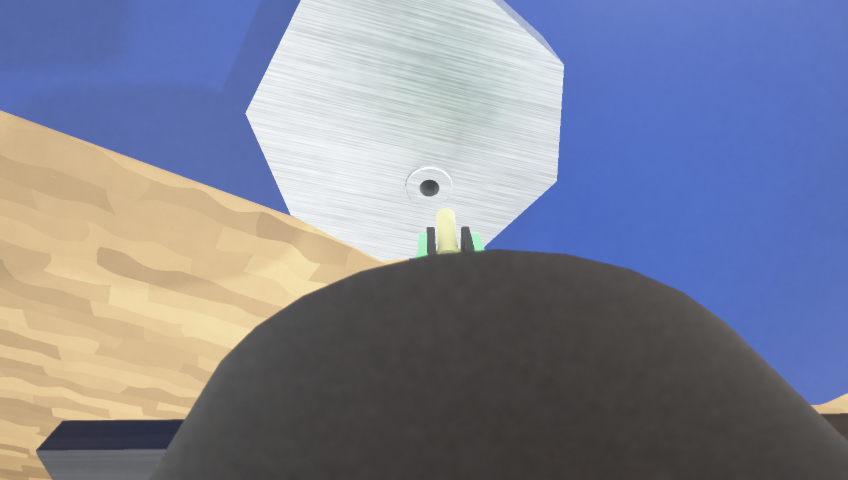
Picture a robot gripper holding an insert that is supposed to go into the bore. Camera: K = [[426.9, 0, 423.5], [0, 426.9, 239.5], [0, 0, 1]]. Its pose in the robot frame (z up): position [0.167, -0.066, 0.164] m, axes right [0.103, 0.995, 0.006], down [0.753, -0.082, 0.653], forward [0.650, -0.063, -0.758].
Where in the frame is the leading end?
(445, 215)
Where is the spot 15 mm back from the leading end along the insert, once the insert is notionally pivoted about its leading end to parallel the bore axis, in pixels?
(447, 245)
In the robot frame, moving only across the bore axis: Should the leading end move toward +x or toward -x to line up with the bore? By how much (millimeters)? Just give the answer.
+x, 1.3 mm
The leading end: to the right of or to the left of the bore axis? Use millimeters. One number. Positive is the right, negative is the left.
5.1
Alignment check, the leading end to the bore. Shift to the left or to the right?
left
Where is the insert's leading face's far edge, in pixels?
(445, 222)
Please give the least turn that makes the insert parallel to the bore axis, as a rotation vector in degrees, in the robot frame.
[0, 0, 0]
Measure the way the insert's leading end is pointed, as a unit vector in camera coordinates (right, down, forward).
[-0.01, -0.65, 0.76]
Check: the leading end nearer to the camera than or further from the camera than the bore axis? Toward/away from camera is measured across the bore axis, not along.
nearer
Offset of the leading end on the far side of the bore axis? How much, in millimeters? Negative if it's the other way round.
-1.5
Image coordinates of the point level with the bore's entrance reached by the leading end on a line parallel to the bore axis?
(443, 183)
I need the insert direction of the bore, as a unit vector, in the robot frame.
[0.00, 0.00, -1.00]
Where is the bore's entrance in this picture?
(429, 188)
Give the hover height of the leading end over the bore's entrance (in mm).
19.0 mm
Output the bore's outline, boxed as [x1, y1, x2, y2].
[419, 179, 439, 196]
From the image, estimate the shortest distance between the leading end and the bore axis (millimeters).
5.3 mm
